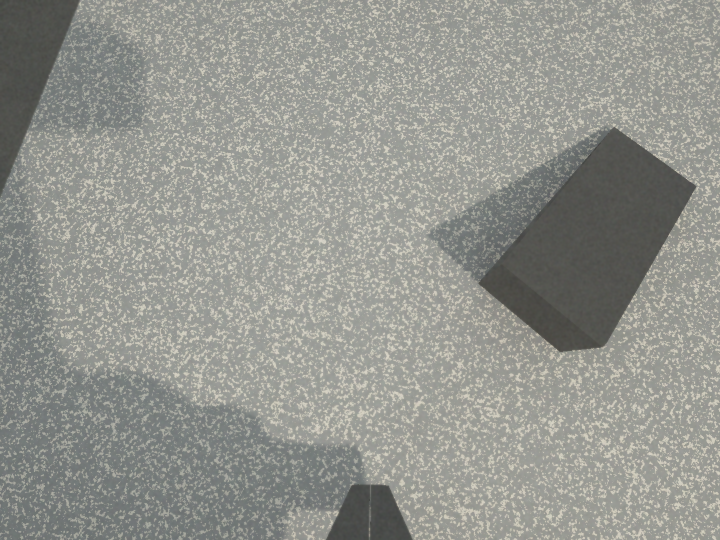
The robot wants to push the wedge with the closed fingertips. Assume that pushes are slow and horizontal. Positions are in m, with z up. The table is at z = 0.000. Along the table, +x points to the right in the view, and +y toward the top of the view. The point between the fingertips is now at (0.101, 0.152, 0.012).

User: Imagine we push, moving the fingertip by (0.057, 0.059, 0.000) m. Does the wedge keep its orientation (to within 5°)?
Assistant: Yes

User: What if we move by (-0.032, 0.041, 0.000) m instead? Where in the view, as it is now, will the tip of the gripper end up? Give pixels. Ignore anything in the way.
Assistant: (268, 353)

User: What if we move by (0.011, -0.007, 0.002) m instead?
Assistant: (408, 518)
